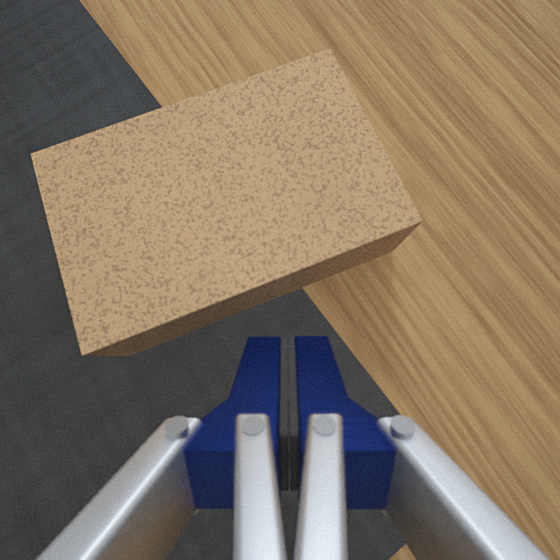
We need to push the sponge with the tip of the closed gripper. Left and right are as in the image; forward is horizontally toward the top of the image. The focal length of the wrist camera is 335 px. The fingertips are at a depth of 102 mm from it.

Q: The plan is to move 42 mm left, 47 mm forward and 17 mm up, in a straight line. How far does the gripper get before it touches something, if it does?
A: About 13 mm
